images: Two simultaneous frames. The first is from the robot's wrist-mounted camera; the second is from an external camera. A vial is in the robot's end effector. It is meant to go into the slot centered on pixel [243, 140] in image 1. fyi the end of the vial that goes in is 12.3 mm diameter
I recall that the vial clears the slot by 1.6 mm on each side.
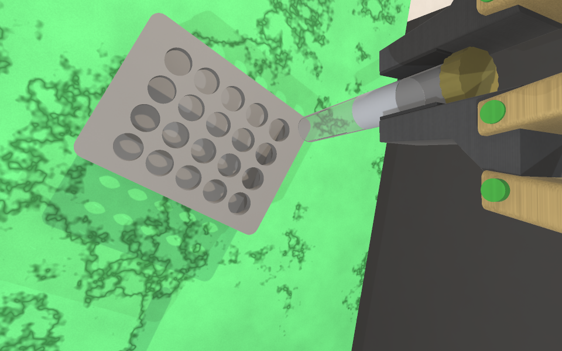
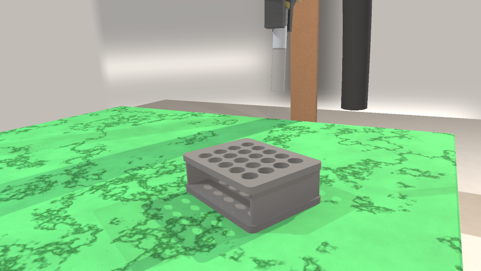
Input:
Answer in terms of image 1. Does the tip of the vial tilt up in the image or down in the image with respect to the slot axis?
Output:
Down

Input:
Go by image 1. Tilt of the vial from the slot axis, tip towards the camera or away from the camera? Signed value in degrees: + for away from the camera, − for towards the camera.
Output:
0

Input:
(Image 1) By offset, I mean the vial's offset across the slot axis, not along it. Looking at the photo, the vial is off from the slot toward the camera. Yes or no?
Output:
No

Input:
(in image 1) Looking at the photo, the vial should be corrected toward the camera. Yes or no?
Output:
Yes
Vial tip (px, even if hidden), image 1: (308,129)
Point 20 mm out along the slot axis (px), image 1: (254,141)
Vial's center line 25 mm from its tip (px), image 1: (341,119)
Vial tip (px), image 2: (277,91)
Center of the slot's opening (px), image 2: (267,160)
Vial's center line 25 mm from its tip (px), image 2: (278,64)
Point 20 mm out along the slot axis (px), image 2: (267,140)
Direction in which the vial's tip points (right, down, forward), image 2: [-0.03, 0.99, 0.13]
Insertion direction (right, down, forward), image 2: [0.04, 0.96, 0.26]
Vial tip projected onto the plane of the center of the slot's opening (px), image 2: (278,158)
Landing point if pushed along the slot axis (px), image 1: (256,129)

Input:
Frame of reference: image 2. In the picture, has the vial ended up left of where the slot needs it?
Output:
No

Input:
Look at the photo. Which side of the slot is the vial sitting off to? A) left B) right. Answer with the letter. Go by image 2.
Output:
B
